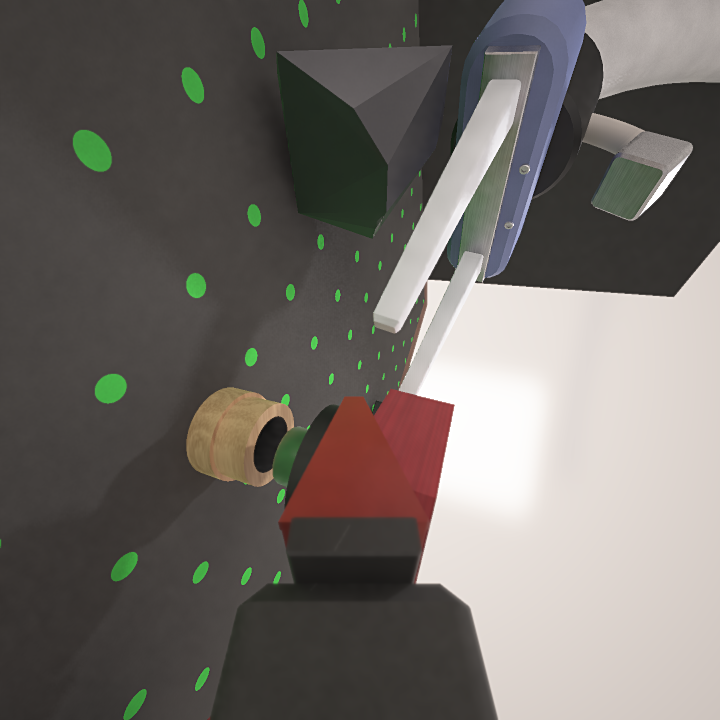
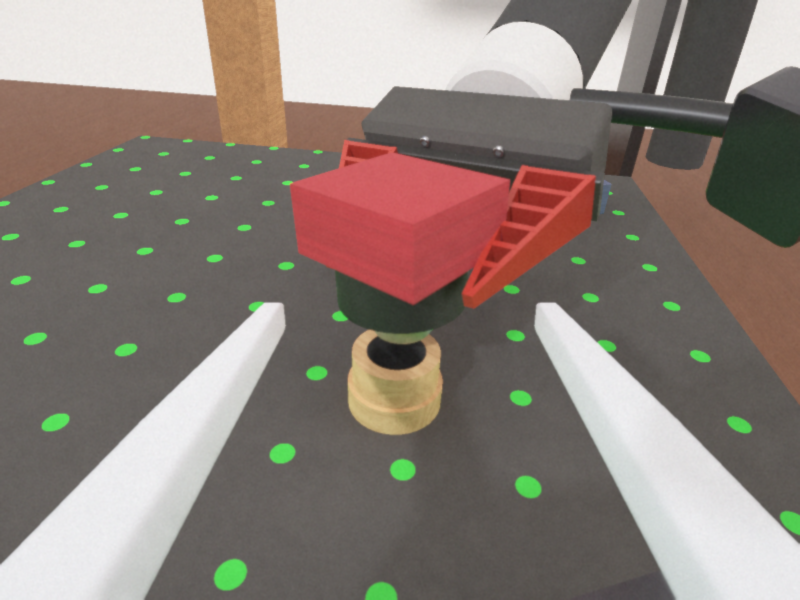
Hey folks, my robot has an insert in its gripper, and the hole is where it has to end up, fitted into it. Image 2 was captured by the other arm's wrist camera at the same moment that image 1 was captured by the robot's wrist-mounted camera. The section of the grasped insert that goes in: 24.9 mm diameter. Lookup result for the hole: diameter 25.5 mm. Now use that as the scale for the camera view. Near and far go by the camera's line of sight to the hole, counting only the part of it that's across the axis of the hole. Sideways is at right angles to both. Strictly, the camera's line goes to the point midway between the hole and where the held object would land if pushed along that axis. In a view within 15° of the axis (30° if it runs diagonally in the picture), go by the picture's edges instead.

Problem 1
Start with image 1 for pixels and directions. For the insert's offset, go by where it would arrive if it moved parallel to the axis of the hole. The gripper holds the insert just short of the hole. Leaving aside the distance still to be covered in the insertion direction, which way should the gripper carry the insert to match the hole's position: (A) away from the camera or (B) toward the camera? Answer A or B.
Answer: A
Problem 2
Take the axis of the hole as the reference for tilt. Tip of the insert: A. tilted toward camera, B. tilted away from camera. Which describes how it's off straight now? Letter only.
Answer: A
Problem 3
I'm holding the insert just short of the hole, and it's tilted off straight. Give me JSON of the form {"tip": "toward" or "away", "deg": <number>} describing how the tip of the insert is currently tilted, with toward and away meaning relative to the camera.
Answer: {"tip": "toward", "deg": 3}
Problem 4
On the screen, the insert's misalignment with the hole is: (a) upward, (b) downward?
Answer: (b) downward
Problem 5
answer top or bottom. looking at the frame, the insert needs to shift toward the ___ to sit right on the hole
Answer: top
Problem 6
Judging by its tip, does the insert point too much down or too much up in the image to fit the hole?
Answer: up
